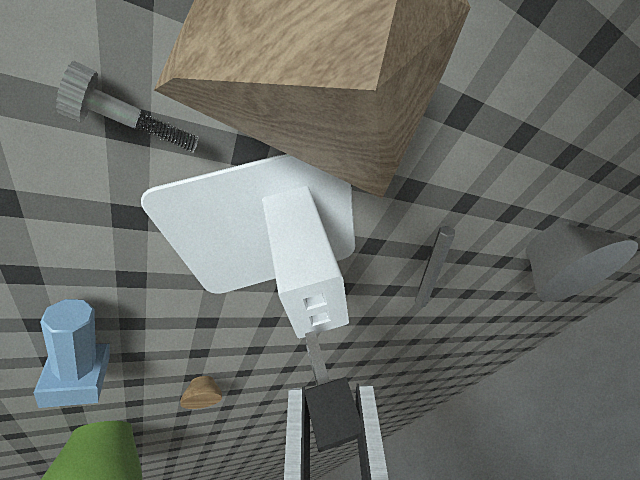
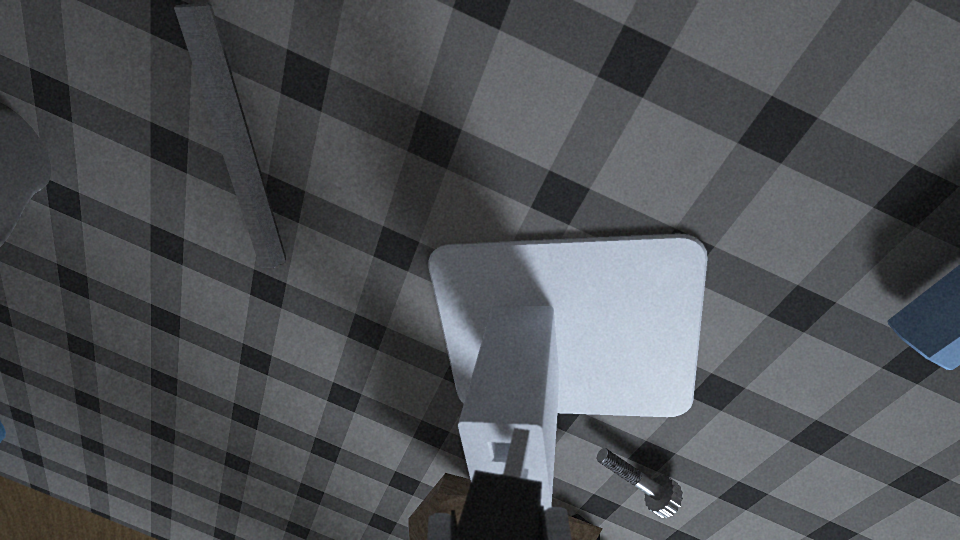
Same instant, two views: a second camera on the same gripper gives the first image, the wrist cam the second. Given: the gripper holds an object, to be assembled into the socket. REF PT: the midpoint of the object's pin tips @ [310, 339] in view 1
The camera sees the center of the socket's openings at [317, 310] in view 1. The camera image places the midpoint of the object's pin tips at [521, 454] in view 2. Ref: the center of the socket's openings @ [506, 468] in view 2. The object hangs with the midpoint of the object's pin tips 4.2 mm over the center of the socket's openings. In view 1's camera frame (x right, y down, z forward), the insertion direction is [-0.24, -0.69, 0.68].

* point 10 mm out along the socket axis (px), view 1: [325, 337]
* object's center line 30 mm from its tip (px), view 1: [336, 434]
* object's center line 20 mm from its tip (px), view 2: [505, 529]
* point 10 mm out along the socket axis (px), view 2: [500, 504]
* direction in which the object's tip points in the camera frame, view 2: [0.23, -0.40, 0.89]
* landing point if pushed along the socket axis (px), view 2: [523, 440]
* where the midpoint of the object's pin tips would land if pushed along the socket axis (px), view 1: [308, 329]
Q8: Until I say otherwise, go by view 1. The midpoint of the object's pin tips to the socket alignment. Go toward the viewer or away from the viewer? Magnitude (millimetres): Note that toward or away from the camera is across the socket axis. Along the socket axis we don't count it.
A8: toward, 11 mm
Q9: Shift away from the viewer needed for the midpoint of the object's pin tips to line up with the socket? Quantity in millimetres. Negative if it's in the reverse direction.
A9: -11
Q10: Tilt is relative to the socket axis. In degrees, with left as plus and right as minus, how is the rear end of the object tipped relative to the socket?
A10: -2°
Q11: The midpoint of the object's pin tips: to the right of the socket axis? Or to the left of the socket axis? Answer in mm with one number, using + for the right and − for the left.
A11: -5
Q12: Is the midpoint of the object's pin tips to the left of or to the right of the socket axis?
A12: left
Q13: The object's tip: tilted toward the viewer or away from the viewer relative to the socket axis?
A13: toward
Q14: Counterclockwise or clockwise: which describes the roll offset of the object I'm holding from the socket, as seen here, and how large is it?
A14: Clockwise, 6°.
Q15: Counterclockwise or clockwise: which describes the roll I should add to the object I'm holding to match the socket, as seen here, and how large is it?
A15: Counterclockwise, 6°.
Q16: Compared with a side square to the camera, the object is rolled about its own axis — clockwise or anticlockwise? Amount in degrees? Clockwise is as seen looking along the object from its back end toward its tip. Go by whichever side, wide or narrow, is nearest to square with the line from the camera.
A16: clockwise, 4°
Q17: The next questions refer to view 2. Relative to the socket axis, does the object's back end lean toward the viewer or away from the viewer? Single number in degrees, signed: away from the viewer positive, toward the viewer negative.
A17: -6
